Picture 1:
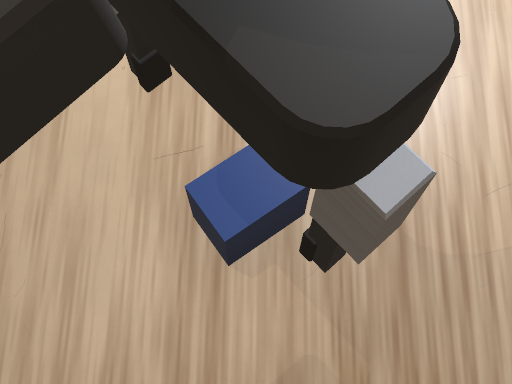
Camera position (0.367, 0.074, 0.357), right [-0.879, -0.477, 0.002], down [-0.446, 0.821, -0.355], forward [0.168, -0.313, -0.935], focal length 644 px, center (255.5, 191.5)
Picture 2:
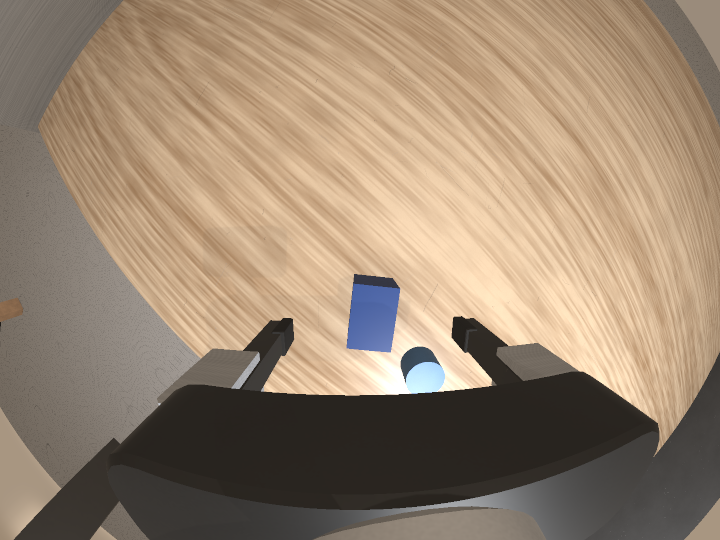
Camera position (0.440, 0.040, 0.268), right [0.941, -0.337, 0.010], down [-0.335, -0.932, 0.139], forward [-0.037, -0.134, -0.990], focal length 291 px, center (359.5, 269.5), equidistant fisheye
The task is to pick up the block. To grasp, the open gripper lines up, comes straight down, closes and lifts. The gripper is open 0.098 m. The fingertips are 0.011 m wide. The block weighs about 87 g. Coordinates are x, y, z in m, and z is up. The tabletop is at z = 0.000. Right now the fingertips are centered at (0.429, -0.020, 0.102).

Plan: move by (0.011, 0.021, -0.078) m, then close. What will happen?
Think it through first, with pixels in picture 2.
Open fingertips: (314, 272) and (428, 272)
Their height above the table: 0.024 m
Way in: clear.
The fingers overlap it by 0.025 m from their tips.
They only catch its edge, so the first finger pushes it aside.
Answer: A finger catches its edge, and pushes it aside.
